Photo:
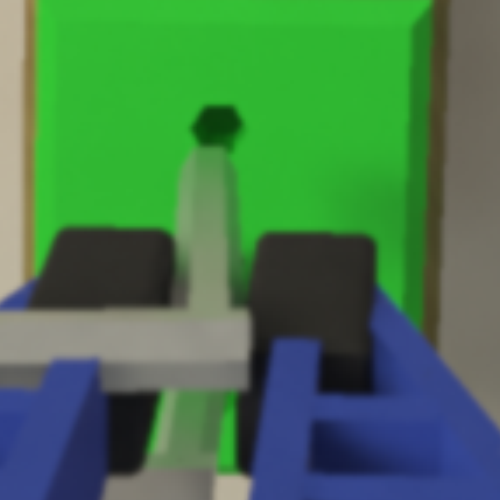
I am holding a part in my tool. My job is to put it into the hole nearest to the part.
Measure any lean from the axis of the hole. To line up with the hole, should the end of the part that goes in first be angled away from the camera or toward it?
toward
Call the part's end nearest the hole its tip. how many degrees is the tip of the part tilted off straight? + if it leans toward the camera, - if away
-7°
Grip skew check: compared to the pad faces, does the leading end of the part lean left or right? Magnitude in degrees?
Left, 5°
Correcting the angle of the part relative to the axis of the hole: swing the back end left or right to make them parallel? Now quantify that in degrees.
Left, 2°
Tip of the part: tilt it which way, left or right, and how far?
2° to the right
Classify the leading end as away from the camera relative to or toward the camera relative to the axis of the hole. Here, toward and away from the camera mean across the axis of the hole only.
Toward
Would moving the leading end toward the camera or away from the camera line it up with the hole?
Away
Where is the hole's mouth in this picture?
[218, 129]
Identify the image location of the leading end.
[208, 170]
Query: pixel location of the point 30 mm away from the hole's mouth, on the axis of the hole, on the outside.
[192, 269]
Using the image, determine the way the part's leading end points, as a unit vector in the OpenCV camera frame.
[-0.12, -0.02, 0.99]
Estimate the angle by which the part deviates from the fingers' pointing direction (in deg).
11°
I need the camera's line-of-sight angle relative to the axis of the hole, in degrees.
17°
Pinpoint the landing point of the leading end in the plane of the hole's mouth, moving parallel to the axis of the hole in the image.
[219, 113]
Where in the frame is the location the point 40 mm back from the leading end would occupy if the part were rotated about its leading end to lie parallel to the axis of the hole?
[162, 414]
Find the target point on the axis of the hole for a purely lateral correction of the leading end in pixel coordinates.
[207, 187]
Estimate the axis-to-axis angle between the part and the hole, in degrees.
7°
